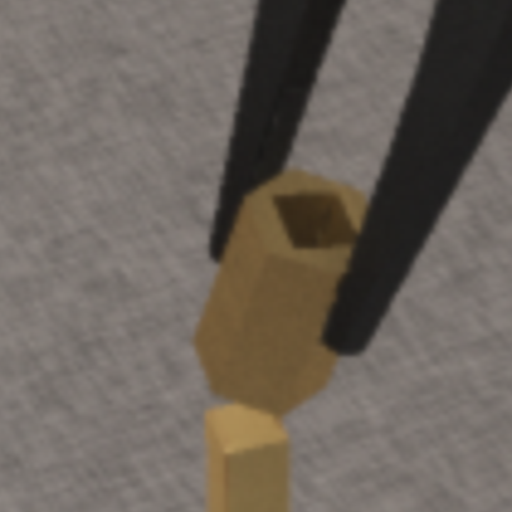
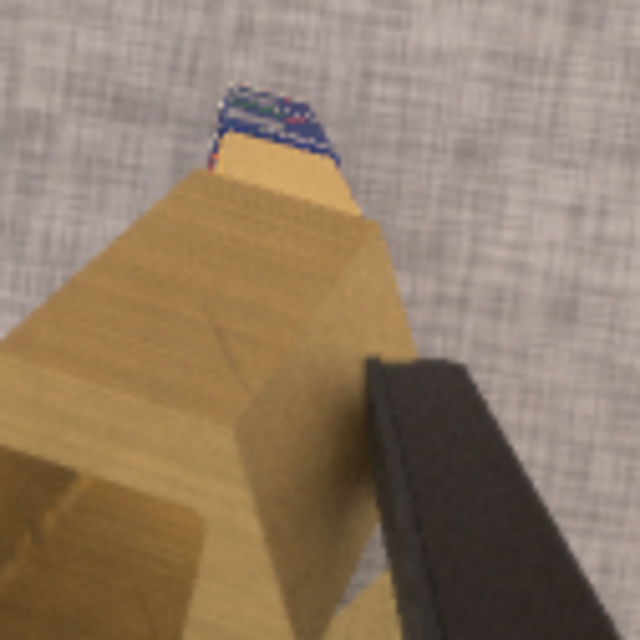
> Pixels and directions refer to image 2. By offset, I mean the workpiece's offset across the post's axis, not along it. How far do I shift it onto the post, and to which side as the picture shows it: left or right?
1.7 mm to the right
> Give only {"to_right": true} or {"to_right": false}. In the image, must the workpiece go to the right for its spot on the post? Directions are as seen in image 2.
{"to_right": true}
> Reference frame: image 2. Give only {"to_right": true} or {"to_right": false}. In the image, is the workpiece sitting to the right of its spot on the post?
{"to_right": false}
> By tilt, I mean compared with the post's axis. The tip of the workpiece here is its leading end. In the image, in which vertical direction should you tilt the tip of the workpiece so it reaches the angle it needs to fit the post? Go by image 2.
Down
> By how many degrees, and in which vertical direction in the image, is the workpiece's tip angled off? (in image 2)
9° up
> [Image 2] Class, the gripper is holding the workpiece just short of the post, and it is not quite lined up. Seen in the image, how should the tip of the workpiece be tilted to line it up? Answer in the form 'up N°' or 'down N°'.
down 9°
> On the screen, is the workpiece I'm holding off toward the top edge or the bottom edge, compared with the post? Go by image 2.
bottom
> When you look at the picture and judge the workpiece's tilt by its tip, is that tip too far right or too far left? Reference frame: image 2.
The tip is too far right.
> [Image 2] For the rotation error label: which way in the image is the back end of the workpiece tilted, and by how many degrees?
Left, 14°
